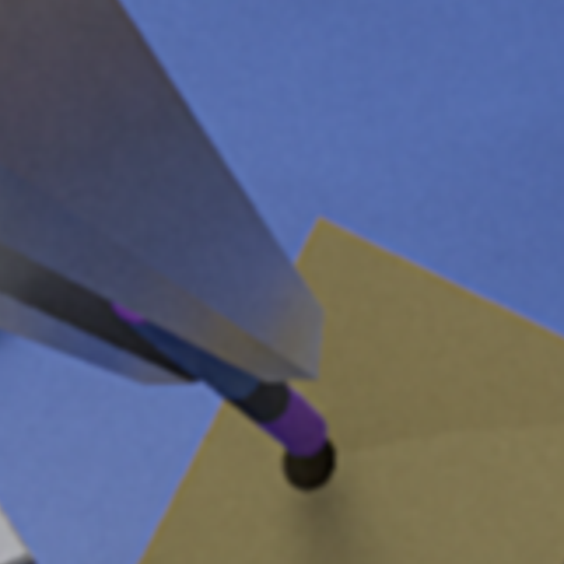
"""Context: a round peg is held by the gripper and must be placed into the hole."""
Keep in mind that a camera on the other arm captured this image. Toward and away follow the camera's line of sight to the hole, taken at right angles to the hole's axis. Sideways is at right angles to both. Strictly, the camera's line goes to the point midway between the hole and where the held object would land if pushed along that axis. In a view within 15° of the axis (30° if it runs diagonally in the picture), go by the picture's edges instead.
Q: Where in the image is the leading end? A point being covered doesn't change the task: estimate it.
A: (304, 432)
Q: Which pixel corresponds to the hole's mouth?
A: (309, 461)
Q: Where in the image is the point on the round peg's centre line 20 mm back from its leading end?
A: (253, 387)
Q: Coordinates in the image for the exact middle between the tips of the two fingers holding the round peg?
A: (241, 355)
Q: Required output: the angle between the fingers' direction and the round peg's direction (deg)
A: 8.8
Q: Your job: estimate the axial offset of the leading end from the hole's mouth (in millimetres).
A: 2.4
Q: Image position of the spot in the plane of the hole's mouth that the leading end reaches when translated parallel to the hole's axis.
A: (312, 437)
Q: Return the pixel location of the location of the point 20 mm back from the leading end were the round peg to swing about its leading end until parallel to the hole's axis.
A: (229, 386)
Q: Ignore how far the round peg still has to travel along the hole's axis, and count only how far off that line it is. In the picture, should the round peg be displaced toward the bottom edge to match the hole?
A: Yes
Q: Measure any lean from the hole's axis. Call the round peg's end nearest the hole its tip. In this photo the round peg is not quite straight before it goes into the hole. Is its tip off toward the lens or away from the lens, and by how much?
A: Away from the lens, 7.4°
